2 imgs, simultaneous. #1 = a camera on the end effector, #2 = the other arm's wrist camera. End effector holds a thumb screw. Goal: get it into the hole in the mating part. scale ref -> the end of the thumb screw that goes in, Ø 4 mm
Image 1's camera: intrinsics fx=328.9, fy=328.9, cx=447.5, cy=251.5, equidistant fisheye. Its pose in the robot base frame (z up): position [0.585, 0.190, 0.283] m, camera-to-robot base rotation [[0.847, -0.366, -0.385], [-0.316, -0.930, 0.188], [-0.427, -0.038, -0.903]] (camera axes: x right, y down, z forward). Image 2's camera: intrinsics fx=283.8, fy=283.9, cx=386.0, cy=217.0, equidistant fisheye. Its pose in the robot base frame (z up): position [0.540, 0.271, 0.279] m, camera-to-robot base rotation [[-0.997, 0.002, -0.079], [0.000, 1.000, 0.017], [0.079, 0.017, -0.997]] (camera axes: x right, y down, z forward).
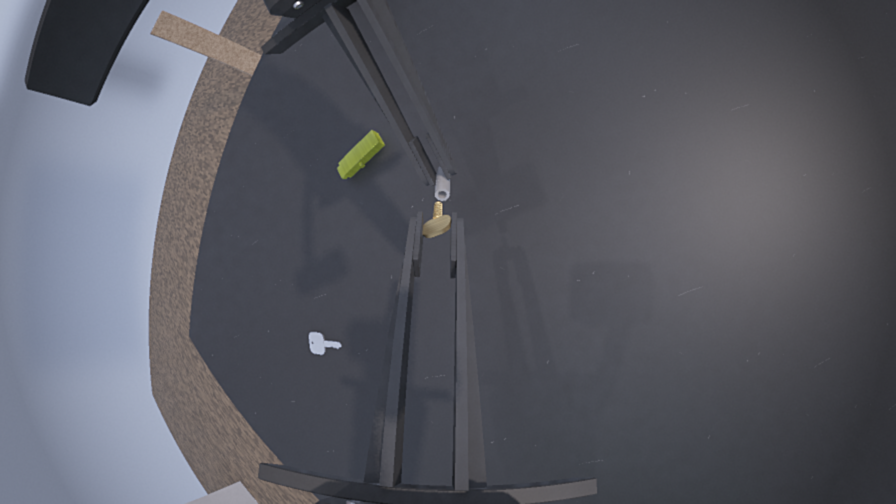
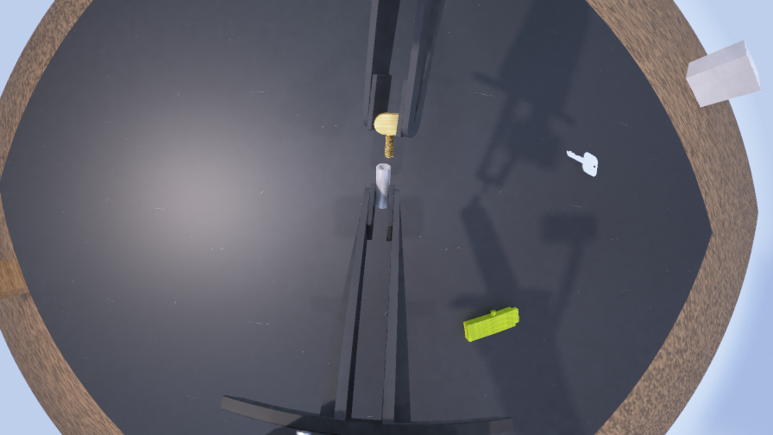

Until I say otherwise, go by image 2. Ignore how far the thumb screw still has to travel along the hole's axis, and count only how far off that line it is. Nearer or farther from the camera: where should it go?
nearer
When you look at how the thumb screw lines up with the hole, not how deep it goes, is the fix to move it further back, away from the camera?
No
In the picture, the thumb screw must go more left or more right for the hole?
More left
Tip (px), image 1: x=438, y=204
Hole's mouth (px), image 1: x=442, y=194
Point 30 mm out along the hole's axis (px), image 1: x=440, y=233
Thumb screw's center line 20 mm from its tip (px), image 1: x=436, y=230
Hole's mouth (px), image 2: x=383, y=166
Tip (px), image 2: x=389, y=155
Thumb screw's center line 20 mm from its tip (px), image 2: x=390, y=118
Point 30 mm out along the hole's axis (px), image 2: x=385, y=110
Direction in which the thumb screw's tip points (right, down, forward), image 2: [-0.03, 0.75, 0.66]
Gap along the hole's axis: 5.8 mm
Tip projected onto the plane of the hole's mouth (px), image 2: x=388, y=166
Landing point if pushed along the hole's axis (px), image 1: x=438, y=198
